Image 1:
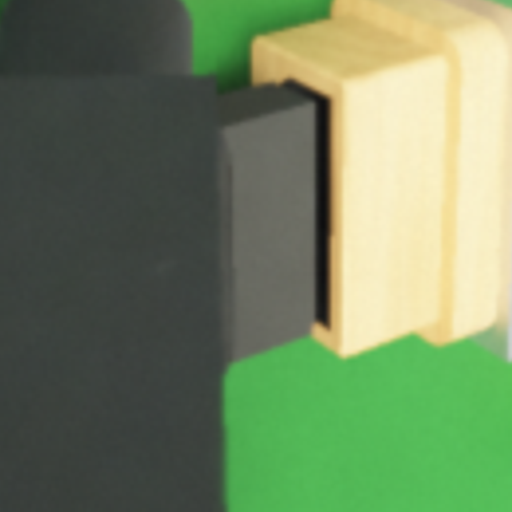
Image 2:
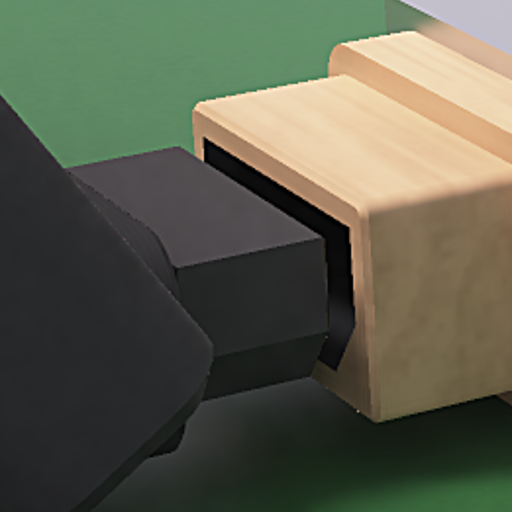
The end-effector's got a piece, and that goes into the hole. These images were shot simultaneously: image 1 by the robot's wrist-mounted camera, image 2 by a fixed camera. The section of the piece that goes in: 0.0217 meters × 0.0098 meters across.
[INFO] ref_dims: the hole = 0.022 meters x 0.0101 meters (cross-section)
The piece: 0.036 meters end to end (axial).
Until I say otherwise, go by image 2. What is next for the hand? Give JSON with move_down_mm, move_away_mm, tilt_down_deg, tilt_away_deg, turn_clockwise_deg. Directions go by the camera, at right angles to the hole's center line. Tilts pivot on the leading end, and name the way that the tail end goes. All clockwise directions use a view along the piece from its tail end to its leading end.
{"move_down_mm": -0.1, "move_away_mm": -0.1, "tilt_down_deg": 0, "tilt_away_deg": 0, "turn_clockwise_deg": 0}
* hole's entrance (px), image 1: [296, 197]
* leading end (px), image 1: [282, 199]
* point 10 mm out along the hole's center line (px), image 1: [200, 227]
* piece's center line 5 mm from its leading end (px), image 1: [234, 214]
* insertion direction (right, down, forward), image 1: [0.83, -0.20, 0.53]
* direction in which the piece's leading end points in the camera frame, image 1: [0.83, -0.20, 0.53]
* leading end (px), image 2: [256, 264]
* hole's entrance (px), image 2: [278, 258]
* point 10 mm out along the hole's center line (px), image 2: [125, 290]
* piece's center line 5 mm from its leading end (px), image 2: [180, 280]
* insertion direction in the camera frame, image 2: [0.85, -0.16, 0.49]
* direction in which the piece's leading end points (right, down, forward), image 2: [0.85, -0.16, 0.49]
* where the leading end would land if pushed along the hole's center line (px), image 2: [278, 260]
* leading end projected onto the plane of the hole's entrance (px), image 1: [295, 195]
